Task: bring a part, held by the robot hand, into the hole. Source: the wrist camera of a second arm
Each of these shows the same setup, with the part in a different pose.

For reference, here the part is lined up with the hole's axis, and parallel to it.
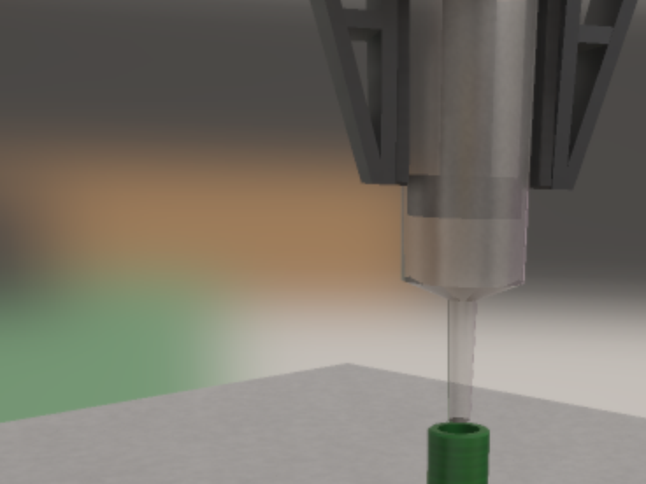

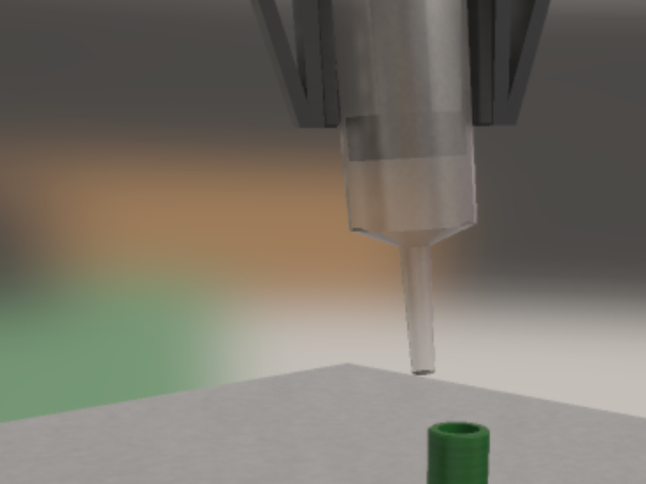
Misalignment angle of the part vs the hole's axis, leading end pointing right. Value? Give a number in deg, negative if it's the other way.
5
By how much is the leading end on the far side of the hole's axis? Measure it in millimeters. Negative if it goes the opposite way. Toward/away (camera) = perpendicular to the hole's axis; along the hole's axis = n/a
-2
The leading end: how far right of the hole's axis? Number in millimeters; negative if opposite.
-6
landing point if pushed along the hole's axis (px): (422, 430)

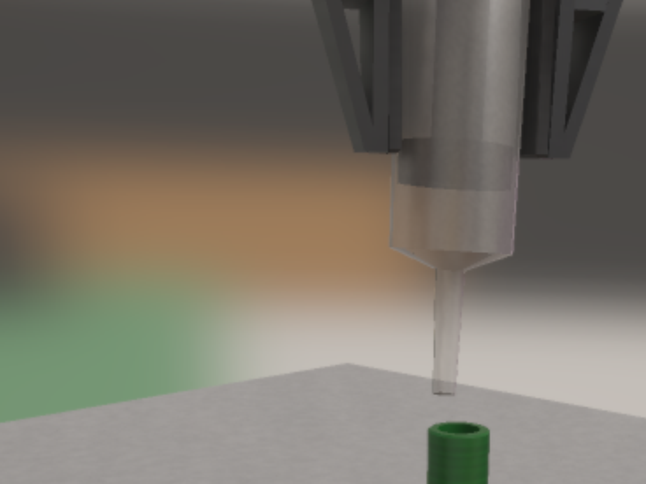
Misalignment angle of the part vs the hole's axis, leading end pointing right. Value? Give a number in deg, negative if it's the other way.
-2
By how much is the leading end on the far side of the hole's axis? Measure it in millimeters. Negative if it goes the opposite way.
0
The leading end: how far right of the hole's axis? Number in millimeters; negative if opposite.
-3
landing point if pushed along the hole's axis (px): (443, 428)

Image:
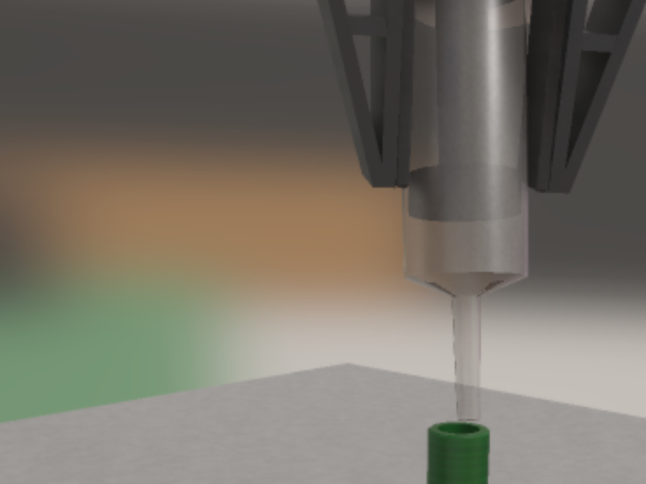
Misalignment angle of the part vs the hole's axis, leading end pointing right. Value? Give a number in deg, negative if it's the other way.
3
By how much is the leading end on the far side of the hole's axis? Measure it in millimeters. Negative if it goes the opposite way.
-3
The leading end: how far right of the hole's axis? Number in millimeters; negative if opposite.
2
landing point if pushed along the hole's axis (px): (468, 433)
